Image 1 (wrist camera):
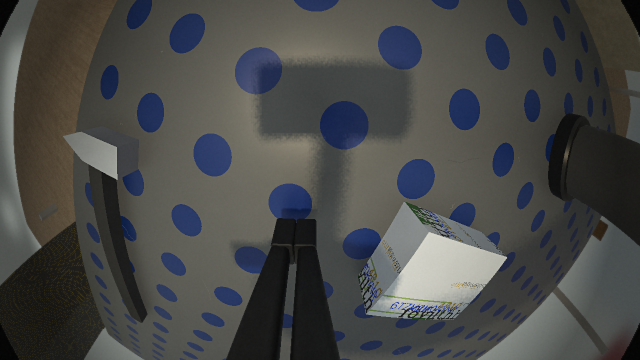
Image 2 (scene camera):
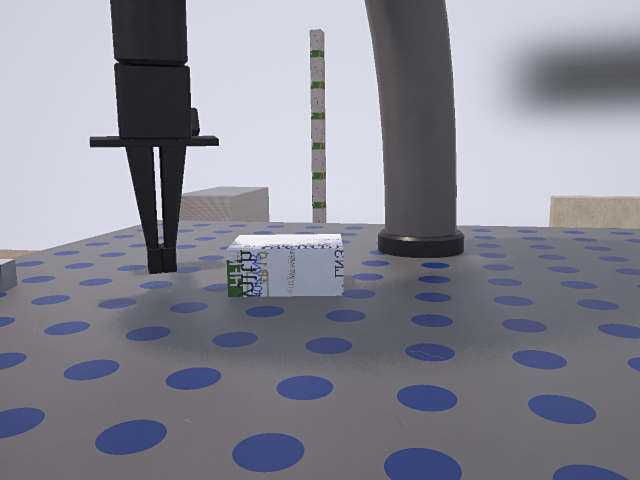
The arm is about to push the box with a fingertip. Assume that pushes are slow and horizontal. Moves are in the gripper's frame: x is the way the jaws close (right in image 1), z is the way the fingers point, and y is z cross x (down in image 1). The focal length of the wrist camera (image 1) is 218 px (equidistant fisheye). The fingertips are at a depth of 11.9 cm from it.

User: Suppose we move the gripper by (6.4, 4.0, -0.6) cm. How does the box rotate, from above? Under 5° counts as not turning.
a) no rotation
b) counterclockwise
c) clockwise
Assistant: b

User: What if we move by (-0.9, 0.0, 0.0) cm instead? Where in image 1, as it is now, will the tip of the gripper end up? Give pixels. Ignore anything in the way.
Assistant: (281, 228)

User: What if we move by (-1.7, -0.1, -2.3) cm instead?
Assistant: (259, 255)

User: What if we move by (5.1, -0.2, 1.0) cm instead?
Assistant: (382, 214)

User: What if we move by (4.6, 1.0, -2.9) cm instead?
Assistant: (384, 278)

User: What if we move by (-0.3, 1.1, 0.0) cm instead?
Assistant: (292, 242)

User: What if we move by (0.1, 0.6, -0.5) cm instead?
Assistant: (298, 242)
